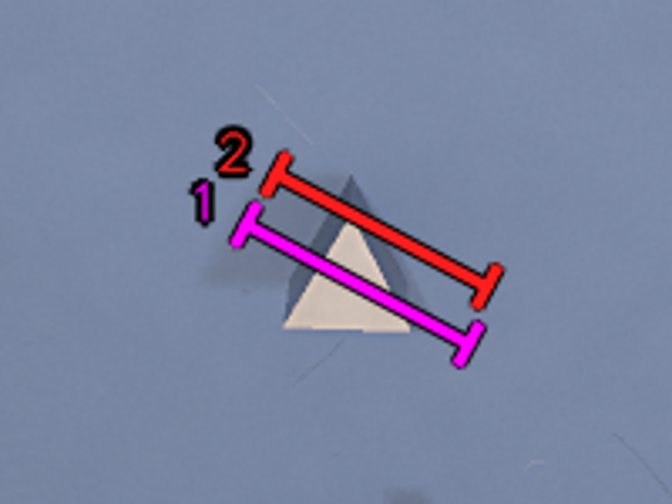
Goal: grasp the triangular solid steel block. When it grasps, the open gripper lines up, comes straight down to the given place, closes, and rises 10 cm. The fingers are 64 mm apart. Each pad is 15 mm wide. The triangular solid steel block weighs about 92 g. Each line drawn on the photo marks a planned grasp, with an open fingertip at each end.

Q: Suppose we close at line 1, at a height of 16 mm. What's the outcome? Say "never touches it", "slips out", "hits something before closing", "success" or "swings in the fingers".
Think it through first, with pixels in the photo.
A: Open fingertips: [246, 224] and [468, 344]
Way in: clear.
The fingers overlap it by 9 mm from their tips.
Width at the pads: 27 mm
Once gripped, the pads press on it head-on.
Weight: about 92 g
Center of mass: [349, 268], 3 mm horizontally from the middle of where it's gripped
The pads can hold that.
Answer: success
